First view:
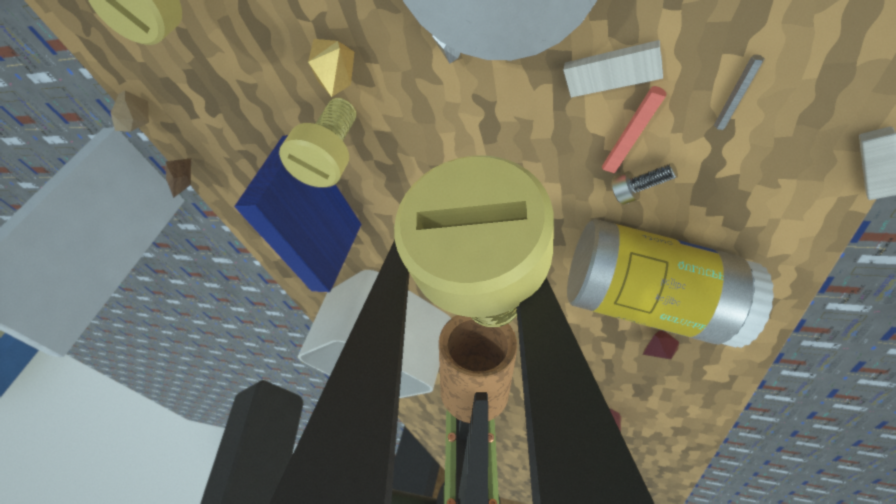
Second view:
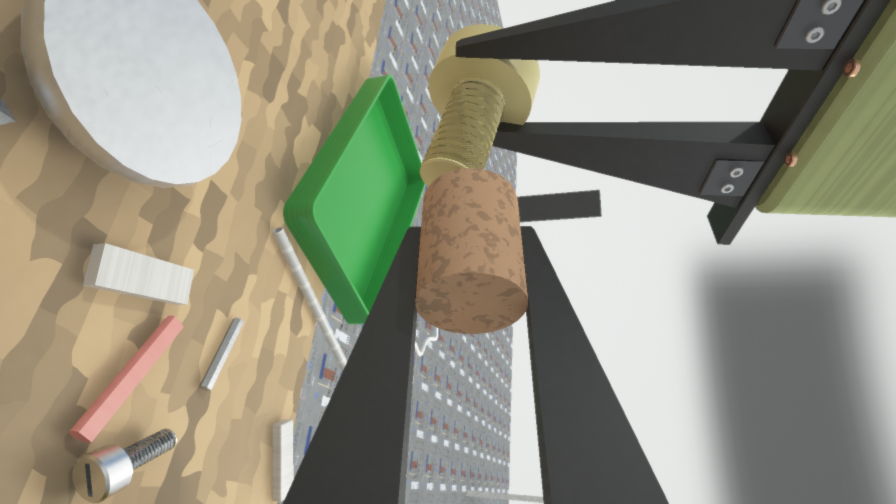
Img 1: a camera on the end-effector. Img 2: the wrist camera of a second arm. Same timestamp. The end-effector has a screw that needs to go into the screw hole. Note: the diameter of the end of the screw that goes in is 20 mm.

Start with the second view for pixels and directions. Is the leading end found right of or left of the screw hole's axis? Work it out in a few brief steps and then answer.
Leading end at [448, 180], screw hole at [470, 203]
Gap along the axis ≈ 14.8 mm
Pushed straight in, it lands at [447, 214]
Its miss has a component of 22.9 px left
Scale that way ≈ 3.38 px/mm
Offset = 22.9 / 3.38 = 6.8 mm
Answer: left
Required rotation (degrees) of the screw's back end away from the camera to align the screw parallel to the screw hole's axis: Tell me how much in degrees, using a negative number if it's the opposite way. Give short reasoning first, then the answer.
Leading end at [448, 180]
50 mm back along its center line: [487, 76]
If it were straight, that would be at [450, 92]
The difference has a component of 20.5 px toward the camera
At about 2.38 px/mm, that's 20.5 / 2.38 = 8.6 mm
Its back end leans asin(8.6 / 50) = 10° that way, so its leading end points away from the camera
Answer: +10
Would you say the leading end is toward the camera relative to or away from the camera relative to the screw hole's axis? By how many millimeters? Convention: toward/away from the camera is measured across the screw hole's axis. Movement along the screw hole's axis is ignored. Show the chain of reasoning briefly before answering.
The second view: leading end at [448, 180], screw hole at [470, 203]
The first view: leading end at [493, 300], screw hole at [477, 341]
Let g be the gap along the axis, d the offset away from the second view's camera, and s the offset to the right in the second view
s ≈ -6.8 mm
In the second view it looks 7.2 mm out along the axis: 0.71 g - 0.71 d - 0.02 s = 7.2
In the first view it looks 4.2 mm across the axis (right is positive): 0.99 d + 0.11 s = 4.2
Solving: g = 14.9 mm, d = 5.0 mm
Answer: 5.0 mm away
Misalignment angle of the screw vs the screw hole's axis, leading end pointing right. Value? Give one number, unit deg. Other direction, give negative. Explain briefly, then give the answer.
Leading end at [448, 180]
50 mm back along its center line: [487, 76]
If it were straight, that would be at [450, 92]
The difference has a component of 36.1 px right
At about 2.65 px/mm, that's 36.1 / 2.65 = 13.6 mm
Its back end leans asin(13.6 / 50) = 16° that way, so its leading end points left
Answer: -16
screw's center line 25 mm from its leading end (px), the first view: [485, 269]
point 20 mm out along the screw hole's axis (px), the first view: [480, 307]
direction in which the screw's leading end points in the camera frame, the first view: [0.17, 0.46, 0.87]
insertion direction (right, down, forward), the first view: [0.00, 0.69, 0.72]
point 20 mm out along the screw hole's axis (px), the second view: [469, 158]
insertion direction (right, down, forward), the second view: [-0.01, 0.77, -0.64]
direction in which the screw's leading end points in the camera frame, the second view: [-0.28, 0.83, -0.47]
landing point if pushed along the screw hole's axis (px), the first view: [490, 325]
